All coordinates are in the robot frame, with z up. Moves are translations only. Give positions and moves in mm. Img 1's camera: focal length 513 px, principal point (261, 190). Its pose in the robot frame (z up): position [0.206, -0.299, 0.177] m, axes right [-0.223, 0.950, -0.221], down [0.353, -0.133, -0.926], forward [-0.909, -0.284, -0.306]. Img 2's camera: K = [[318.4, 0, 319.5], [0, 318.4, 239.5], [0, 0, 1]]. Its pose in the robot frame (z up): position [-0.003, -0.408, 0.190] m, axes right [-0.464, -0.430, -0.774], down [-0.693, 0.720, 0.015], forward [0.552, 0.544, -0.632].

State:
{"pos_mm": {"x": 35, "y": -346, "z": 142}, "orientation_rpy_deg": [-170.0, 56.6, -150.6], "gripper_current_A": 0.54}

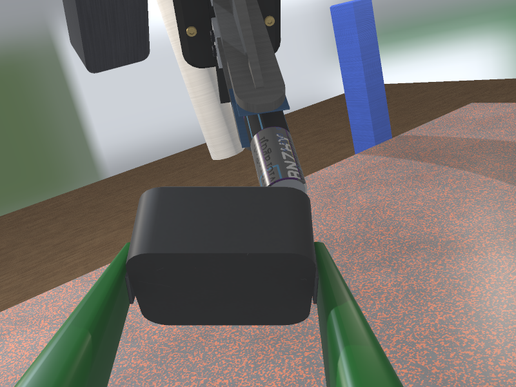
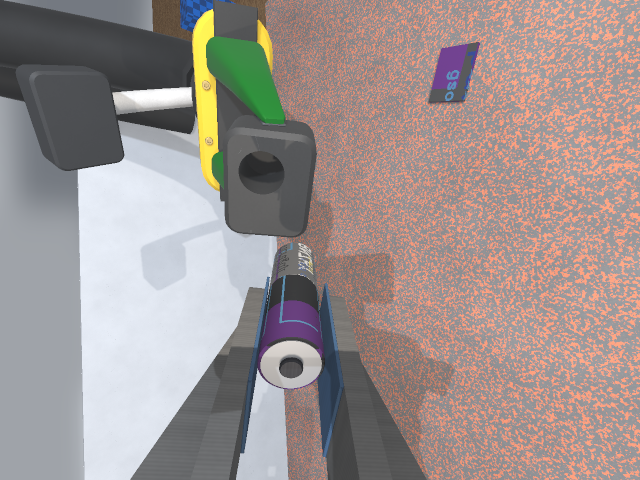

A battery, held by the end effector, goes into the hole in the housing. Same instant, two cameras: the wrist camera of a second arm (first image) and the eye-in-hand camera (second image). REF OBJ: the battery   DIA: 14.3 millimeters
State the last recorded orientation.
[-170.0, 56.6, -150.6]
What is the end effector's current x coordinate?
35 mm
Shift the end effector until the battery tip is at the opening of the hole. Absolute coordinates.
{"x": 64, "y": -362, "z": 149}
